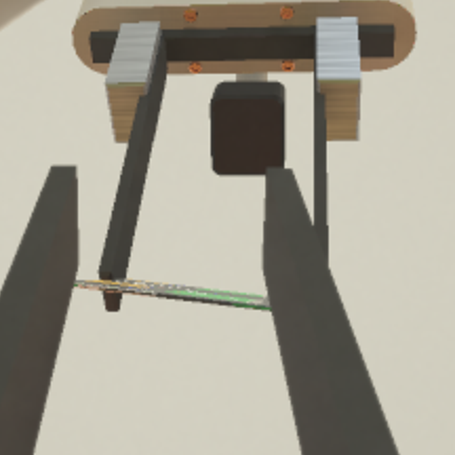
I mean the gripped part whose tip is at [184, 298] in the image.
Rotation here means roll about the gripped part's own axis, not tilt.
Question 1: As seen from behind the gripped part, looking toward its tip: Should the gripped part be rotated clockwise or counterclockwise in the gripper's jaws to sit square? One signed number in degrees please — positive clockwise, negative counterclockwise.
6
